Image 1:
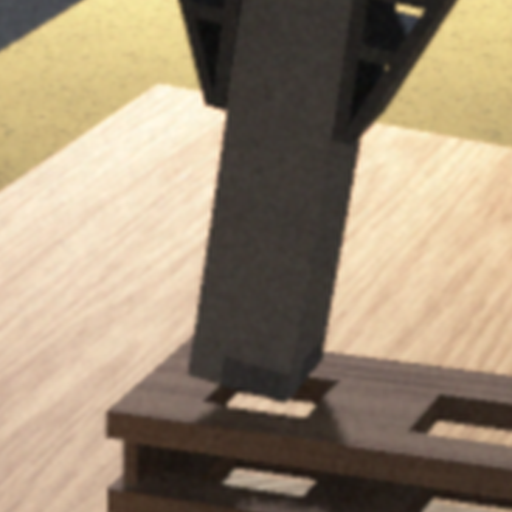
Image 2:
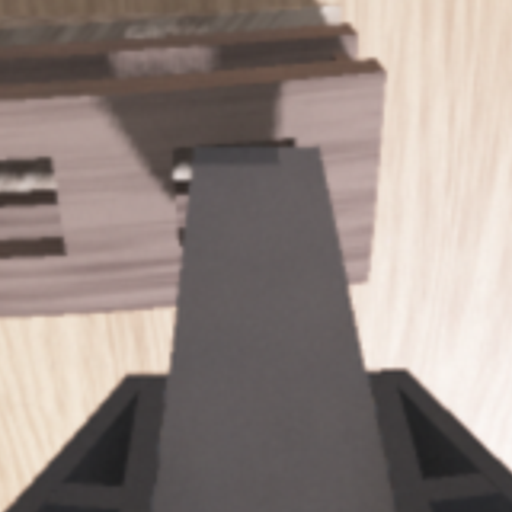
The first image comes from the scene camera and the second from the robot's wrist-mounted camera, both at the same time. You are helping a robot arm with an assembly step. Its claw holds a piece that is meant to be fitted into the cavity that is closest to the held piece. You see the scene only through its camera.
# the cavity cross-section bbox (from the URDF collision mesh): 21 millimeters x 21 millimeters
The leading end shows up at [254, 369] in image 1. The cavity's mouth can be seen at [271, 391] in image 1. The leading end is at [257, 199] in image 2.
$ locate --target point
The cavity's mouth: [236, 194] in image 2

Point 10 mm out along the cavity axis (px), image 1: [272, 342]
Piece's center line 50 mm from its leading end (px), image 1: [293, 131]
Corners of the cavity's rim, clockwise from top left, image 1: [201, 402], [239, 366], [339, 380], [304, 416]
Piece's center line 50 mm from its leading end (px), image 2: [265, 409]
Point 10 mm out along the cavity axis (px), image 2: [245, 228]
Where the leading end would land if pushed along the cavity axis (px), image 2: [252, 184]
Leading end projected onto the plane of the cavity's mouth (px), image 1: [254, 392]
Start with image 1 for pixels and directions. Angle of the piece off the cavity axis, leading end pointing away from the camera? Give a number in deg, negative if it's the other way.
8
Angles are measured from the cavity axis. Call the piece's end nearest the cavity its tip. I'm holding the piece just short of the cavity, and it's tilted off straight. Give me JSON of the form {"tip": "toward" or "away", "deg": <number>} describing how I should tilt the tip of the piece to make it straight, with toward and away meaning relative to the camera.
{"tip": "toward", "deg": 8}
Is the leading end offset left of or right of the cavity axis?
Left
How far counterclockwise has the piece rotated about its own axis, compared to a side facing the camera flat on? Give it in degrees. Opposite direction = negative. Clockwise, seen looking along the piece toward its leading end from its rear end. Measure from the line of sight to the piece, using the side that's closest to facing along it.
-17
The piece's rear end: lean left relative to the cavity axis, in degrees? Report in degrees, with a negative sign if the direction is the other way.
-7
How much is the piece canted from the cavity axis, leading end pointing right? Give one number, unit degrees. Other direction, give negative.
-7
